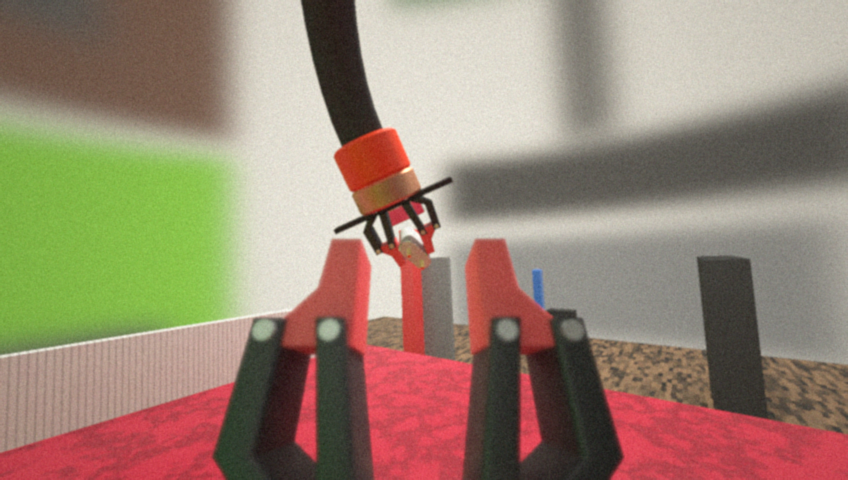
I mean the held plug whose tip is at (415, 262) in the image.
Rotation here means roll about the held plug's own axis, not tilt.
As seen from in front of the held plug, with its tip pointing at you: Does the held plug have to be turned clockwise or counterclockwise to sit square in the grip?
Clockwise
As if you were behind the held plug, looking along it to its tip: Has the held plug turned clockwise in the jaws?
Yes
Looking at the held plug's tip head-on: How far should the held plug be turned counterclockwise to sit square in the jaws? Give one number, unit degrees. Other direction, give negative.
-21.6
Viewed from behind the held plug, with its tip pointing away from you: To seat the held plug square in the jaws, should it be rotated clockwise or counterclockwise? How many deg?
Counterclockwise, 21.6 degrees
